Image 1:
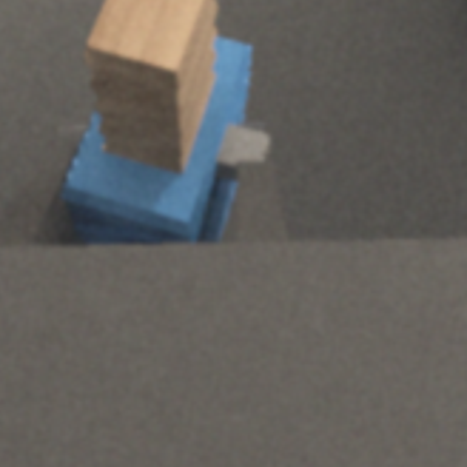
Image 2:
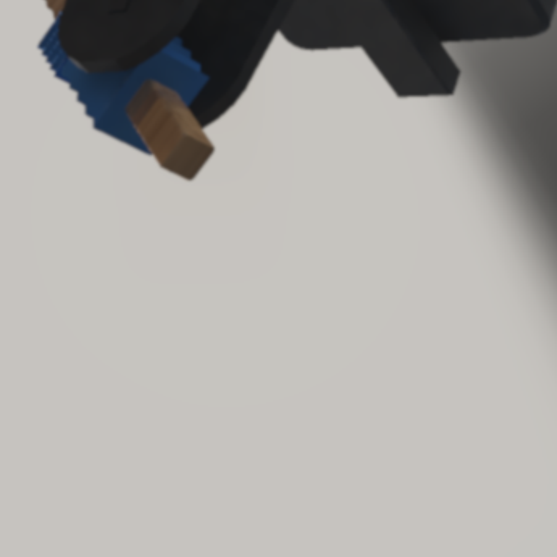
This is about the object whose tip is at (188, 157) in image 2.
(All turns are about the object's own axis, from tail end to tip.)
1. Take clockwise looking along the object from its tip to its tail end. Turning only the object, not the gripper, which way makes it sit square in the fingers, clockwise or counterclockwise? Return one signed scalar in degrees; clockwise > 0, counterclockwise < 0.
17.1

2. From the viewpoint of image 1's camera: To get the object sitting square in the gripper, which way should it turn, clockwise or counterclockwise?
Counterclockwise
